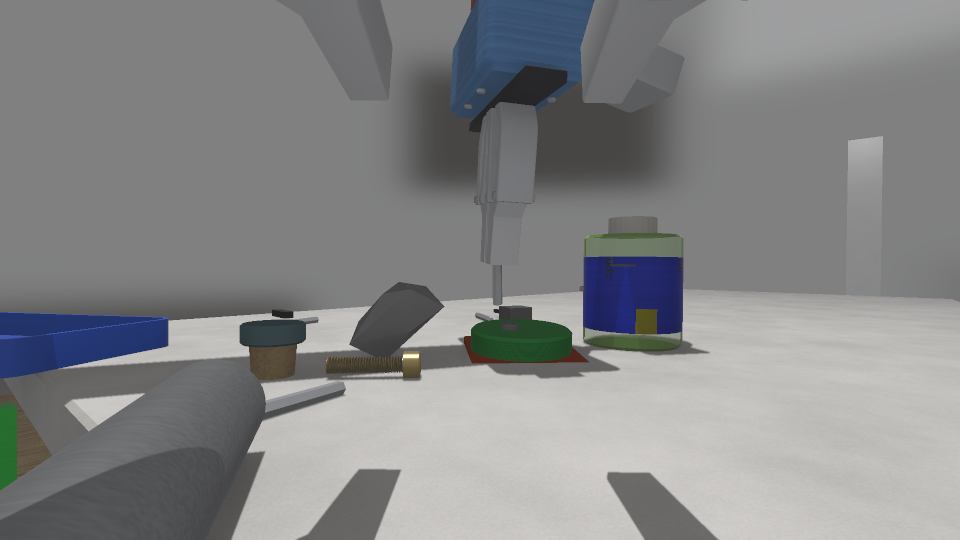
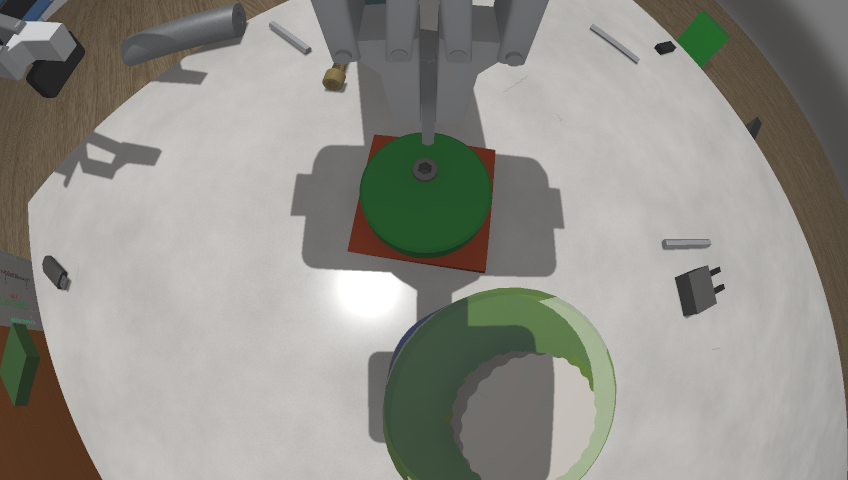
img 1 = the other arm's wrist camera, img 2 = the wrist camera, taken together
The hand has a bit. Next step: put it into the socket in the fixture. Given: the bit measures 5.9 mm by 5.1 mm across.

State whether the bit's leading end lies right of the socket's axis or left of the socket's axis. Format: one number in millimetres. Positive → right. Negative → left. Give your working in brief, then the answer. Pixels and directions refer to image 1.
Leading end at (497, 304), socket at (509, 323)
Gap along the axis ≈ 11.4 mm
Pushed straight in, it lands at (497, 323)
Its miss has a component of 12.5 px left
Scale that way ≈ 1.66 px/mm
Offset = 12.5 / 1.66 = 7.5 mm
=> -7.5
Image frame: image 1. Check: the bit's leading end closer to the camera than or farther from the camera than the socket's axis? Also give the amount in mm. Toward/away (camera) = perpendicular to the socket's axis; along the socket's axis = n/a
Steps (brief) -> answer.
Image 1: leading end at (497, 304), socket at (509, 323)
Image 2: leading end at (428, 140), socket at (425, 168)
Let g be the gap along the axis, d the offset away from image 1's camera, and s the offset to the right in image 1
s ≈ -7.5 mm
In image 1 it looks 11.0 mm out along the axis: 0.98 g + 0.2 d = 11.0
In image 2 it looks 1.2 mm across the axis (right is positive): 0.96 d - 0.28 s = 1.2
Solving: g = 11.4 mm, d = -0.9 mm
=> 0.9 mm closer
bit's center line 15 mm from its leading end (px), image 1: (497, 279)
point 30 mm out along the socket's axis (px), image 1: (510, 274)
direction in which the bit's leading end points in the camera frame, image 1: [0.02, 0.99, 0.10]
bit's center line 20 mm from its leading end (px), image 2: (428, 111)
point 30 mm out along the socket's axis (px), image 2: (425, 131)
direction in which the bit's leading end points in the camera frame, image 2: [0.01, 0.31, 0.95]
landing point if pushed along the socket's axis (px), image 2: (427, 154)
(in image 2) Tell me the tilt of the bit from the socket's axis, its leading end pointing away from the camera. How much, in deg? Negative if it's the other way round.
-2
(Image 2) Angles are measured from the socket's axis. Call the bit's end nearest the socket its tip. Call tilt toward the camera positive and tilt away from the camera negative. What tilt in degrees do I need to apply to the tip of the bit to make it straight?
-2°
